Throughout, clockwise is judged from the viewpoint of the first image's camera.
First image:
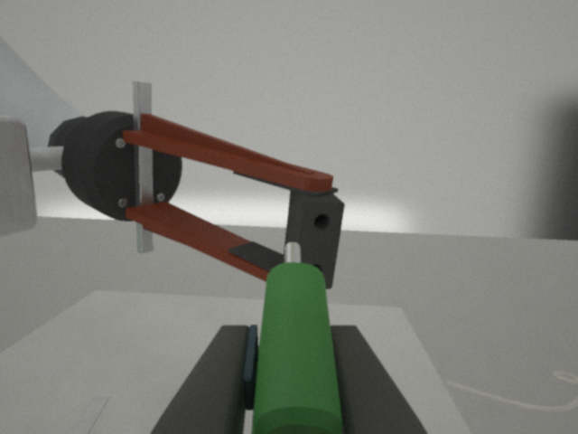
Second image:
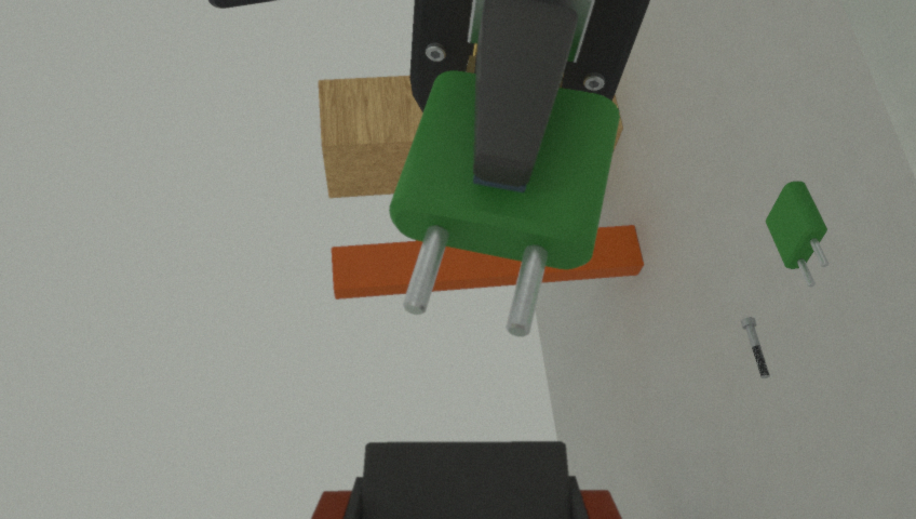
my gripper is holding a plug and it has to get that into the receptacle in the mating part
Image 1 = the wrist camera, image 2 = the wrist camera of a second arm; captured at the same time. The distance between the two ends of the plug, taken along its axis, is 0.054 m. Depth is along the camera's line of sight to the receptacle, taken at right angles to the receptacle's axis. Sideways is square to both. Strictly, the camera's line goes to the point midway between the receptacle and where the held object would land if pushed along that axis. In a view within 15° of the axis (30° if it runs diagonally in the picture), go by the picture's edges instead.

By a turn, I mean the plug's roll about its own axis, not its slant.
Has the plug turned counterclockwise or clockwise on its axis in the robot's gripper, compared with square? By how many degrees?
clockwise, 7 degrees
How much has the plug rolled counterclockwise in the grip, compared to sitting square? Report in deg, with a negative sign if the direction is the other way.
-7
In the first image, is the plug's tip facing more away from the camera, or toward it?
away
